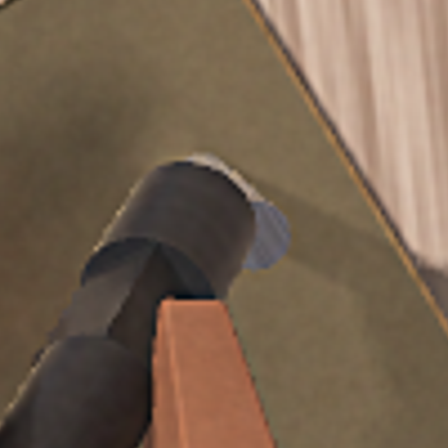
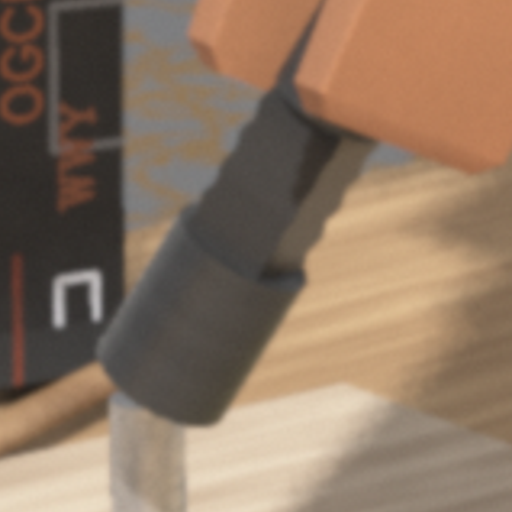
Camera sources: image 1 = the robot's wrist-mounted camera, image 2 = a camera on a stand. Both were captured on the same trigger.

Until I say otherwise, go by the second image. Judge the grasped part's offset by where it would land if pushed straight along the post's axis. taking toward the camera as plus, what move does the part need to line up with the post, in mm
-6 mm
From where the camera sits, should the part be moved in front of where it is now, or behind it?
behind
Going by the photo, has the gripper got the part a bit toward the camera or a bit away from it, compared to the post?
A bit toward the camera, 6 mm.
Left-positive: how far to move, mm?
1 mm
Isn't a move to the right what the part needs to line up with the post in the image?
No
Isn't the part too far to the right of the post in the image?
Yes
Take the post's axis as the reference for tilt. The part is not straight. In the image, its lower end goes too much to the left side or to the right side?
left
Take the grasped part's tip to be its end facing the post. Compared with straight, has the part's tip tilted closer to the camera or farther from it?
Farther from the camera.
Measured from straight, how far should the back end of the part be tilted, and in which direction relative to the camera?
11°, away from the camera
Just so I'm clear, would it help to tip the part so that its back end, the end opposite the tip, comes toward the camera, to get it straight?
No
